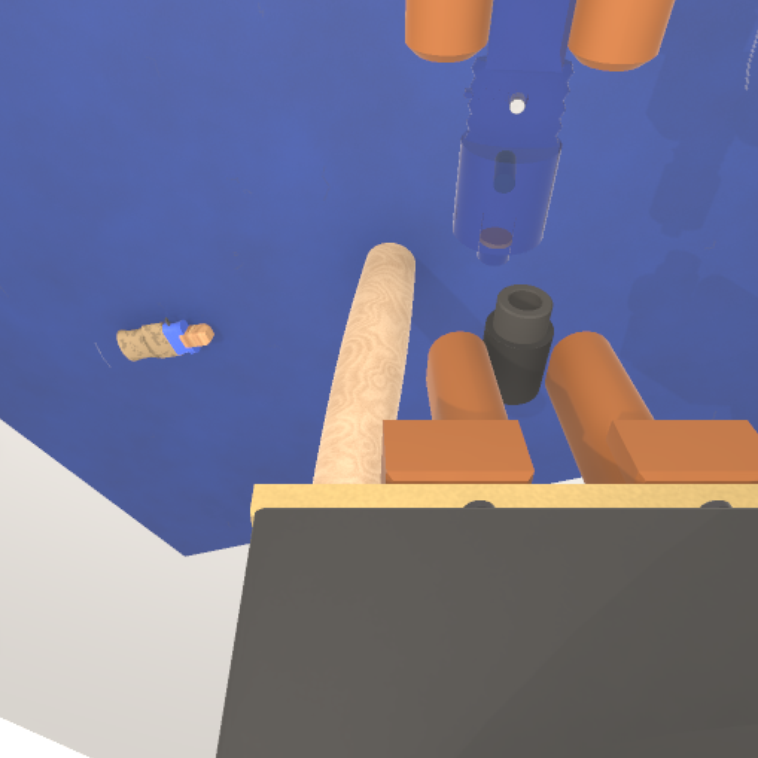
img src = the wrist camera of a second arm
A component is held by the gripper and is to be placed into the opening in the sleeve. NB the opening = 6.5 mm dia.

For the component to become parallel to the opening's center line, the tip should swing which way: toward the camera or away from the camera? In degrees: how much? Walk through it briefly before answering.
If it were straight, the component would be seen about 56° from end-on
It's seen about 56° from end-on
Its back end leans 56 - 56 = 0°
So: 0°
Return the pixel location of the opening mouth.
(525, 299)
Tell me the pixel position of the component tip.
(492, 257)
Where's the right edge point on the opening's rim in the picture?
(541, 302)
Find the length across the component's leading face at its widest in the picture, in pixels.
32 px
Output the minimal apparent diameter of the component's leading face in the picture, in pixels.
18 px
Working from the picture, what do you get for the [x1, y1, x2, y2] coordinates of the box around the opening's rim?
[508, 289, 541, 309]
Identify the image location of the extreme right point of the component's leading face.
(508, 259)
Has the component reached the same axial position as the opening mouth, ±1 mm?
no
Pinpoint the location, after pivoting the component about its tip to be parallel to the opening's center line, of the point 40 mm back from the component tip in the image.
(527, 37)
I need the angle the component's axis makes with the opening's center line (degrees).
0°
